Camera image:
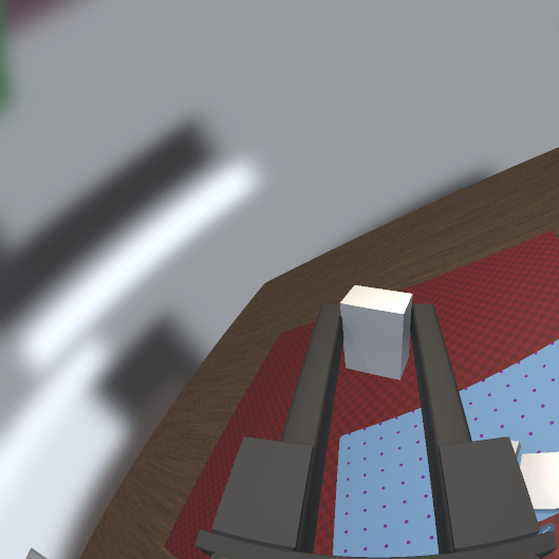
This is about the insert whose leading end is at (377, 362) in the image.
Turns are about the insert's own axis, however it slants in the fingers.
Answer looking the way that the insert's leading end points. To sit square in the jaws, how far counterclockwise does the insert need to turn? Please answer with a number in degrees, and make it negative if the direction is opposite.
17.7

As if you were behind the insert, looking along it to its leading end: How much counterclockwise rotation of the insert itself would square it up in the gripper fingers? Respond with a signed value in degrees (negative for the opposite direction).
17.7
